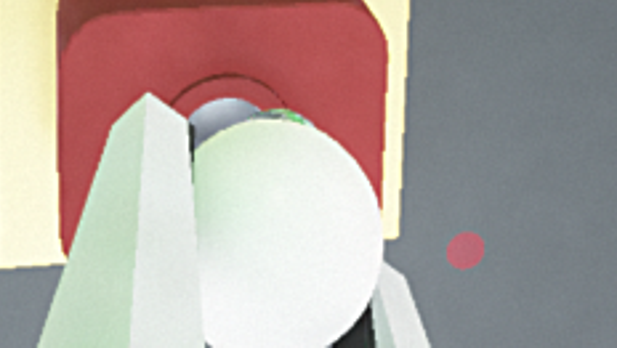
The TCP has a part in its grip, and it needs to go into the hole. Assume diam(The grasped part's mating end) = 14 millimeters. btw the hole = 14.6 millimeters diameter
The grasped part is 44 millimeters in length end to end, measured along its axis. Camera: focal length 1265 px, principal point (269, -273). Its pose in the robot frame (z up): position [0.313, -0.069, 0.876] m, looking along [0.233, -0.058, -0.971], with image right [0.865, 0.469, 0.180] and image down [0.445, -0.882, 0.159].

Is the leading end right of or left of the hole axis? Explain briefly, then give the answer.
Leading end at (277, 154), hole at (225, 143)
Gap along the axis ≈ 12.4 mm
Pushed straight in, it lands at (262, 114)
Its miss has a component of 44.1 px right
Scale that way ≈ 6.56 px/mm
Offset = 44.1 / 6.56 = 6.7 mm
Final answer: Right
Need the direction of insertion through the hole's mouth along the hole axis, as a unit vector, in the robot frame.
[0.00, 0.00, -1.00]
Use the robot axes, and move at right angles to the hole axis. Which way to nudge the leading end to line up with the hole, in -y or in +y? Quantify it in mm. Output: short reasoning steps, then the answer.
Move right ≈ -6.7 mm, along [0.70, 0.72, 0.00]
Move away from the camera ≈ 2.2 mm, along [0.72, -0.70, 0.00]
y: -6.7 × 0.72 + 2.2 × -0.7 = -6.4 mm
Final answer: -y, 6.4 mm
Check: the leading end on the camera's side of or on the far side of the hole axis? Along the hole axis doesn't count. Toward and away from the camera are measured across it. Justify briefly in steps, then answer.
Leading end at (277, 154), hole at (225, 143)
Gap along the axis ≈ 12.4 mm
Pushed straight in, it lands at (262, 114)
Its miss has a component of 13.2 px towards the camera
Scale that way ≈ 5.97 px/mm
Offset = 13.2 / 5.97 = 2.2 mm
Final answer: Camera's side
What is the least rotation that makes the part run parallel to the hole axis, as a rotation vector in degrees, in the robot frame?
[3, 16, 0]
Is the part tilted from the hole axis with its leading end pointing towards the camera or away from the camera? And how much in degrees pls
Away, 13°
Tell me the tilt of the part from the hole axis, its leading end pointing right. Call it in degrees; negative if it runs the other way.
9
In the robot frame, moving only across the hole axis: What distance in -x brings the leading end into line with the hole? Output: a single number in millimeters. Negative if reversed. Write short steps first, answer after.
Move right ≈ -6.7 mm, along [0.70, 0.72, 0.00]
Move away from the camera ≈ 2.2 mm, along [0.72, -0.70, 0.00]
x: -6.7 × 0.7 + 2.2 × 0.72 = -3.1 mm
Final answer: 3.1
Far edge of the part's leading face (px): (291, 198)
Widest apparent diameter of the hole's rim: 96 px
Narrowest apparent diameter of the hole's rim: 86 px
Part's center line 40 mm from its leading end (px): (266, 270)
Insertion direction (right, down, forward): [-0.18, -0.16, 0.97]
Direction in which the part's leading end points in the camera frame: [0.04, 0.01, 1.00]
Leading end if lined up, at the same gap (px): (238, 184)
